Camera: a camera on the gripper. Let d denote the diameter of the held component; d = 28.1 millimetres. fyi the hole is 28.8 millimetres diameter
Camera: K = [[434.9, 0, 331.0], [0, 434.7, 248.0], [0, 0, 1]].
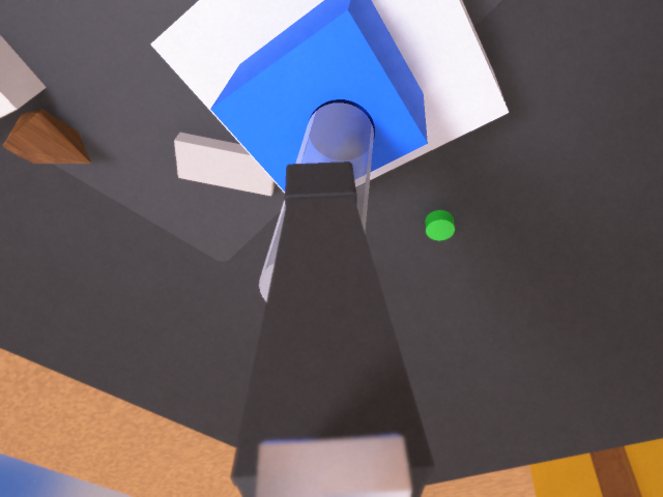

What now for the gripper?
It's lined up and straight, so guide it straight in.

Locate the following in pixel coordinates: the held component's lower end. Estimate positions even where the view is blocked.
(340,133)

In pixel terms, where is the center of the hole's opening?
(341,131)

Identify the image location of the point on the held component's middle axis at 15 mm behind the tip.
(336,152)

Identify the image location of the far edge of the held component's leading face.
(335,158)

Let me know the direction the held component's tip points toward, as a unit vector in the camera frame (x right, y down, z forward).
[0.12, -0.70, 0.71]

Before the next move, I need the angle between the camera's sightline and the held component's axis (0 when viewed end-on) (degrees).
30°

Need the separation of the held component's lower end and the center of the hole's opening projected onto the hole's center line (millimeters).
1.8 mm

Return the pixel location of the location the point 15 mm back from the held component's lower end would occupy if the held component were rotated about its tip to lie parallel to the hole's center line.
(336,152)

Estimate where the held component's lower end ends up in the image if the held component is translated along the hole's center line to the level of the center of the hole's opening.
(340,131)

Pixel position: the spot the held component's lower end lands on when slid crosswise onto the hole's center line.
(340,133)

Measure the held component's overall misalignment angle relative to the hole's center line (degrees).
0°

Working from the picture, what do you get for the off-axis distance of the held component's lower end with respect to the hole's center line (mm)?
0.3 mm
